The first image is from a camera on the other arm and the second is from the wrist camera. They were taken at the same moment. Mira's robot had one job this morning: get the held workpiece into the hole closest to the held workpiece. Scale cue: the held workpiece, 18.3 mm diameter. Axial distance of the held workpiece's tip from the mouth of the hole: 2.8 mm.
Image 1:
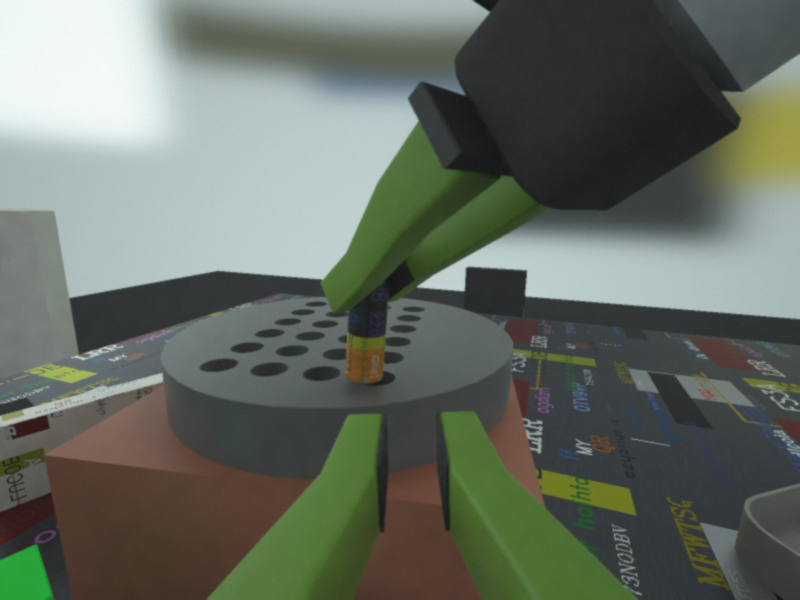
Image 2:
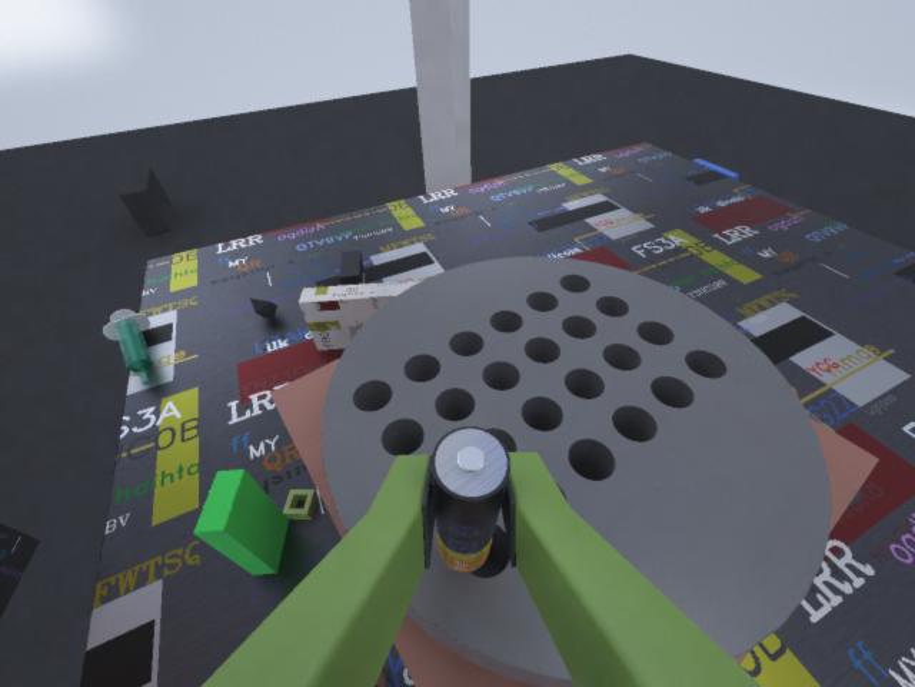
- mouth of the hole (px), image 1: (376, 377)
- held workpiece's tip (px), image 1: (363, 376)
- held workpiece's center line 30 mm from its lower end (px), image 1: (367, 316)
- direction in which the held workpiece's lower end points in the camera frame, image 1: [-0.08, 0.97, 0.22]
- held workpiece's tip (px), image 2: (463, 543)
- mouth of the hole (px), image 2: (484, 548)
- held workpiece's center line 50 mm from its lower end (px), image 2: (468, 486)
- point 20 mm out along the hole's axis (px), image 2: (485, 527)
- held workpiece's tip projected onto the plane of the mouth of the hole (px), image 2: (463, 546)
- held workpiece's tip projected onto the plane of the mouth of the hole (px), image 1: (364, 381)

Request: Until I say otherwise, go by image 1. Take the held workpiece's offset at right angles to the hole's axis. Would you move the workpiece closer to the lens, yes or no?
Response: No

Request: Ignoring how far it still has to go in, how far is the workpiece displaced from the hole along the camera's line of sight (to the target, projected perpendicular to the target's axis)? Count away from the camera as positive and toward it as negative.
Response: -4 mm

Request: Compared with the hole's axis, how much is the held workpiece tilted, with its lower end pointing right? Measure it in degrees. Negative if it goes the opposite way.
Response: -4
